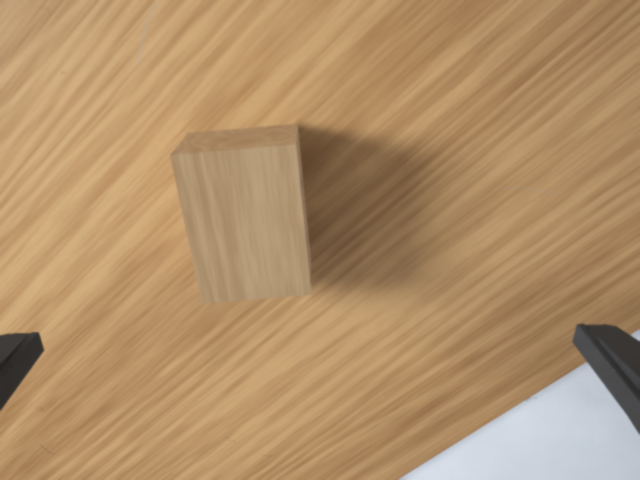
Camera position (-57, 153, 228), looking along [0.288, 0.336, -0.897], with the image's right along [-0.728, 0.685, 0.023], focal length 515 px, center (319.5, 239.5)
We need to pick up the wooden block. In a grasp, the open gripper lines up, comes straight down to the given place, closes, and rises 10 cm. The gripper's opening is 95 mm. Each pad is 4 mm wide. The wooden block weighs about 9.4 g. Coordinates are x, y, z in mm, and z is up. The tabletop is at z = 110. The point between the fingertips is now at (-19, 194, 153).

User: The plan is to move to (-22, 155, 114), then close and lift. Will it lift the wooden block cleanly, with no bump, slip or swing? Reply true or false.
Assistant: false
